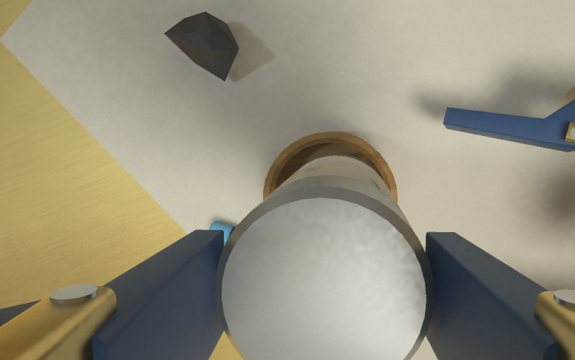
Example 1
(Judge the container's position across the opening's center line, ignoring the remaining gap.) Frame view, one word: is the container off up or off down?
down

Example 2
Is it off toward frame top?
No

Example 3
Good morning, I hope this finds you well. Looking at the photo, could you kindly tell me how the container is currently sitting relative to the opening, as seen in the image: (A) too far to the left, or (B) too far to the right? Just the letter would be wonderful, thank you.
B

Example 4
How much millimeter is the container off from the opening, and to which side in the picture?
4 mm to the right

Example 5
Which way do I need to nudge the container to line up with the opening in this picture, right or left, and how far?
Left, 4 mm
